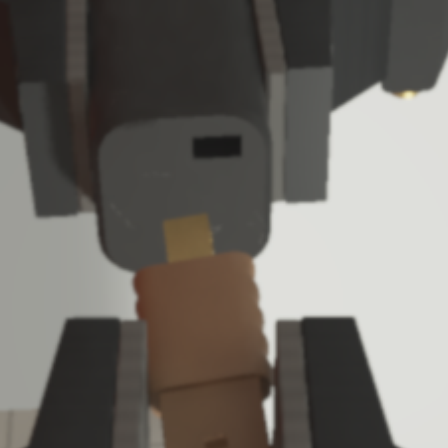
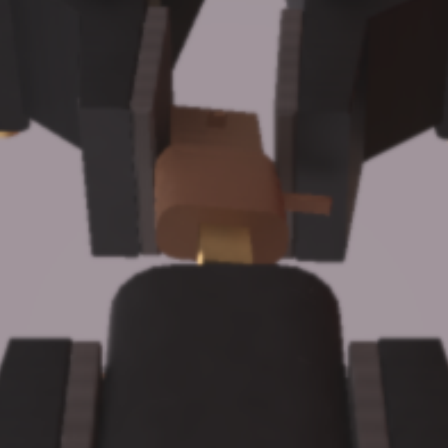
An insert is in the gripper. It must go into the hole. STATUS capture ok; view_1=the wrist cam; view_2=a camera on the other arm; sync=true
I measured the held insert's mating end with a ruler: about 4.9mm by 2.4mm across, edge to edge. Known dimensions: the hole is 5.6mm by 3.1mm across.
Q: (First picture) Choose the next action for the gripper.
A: Tilt the insert's back end 2.1 degrees left and 8.2 degrees towards the camera, pivoting on its tip. Roll it 7.2 degrees clockwise, as seen from its back end. Shift the insert 4.3 mm right and 2.9 mm towards the camera. Then guide it straight in.

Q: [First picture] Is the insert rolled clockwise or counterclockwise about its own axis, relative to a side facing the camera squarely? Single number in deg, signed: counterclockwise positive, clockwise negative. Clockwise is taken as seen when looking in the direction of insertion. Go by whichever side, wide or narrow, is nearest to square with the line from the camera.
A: 2.8

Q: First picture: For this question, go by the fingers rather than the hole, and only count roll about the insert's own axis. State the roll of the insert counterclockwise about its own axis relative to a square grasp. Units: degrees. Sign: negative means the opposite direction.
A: 7.4

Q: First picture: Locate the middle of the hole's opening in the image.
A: (217, 147)

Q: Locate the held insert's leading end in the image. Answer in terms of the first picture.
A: (186, 223)

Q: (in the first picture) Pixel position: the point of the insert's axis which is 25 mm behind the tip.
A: (212, 406)

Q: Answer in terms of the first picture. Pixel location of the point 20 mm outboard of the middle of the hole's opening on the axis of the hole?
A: (230, 260)

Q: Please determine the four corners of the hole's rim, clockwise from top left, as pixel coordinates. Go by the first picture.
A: (192, 137), (241, 134), (241, 156), (192, 159)

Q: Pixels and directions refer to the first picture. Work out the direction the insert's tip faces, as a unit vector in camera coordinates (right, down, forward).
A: [-0.11, -0.76, 0.64]

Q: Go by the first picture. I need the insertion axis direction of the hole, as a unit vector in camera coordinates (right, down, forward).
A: [-0.07, -0.67, 0.74]

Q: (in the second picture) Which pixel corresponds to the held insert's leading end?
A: (226, 272)

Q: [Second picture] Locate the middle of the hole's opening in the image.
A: (180, 305)

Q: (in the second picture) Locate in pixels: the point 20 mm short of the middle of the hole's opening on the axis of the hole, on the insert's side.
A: (184, 185)

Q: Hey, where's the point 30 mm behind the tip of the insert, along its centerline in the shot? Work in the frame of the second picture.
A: (213, 147)

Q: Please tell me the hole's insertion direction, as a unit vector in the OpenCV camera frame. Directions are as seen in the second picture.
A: [0.00, 0.63, -0.78]

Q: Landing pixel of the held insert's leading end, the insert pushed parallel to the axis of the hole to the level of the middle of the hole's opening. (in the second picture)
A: (226, 333)

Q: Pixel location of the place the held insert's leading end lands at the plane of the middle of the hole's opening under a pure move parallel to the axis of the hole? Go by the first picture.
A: (181, 171)

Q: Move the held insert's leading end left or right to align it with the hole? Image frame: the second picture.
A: left

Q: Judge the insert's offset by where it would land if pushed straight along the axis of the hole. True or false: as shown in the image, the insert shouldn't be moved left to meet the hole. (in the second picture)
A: False

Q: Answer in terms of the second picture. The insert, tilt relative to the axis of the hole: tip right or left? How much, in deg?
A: right, 2.4 degrees
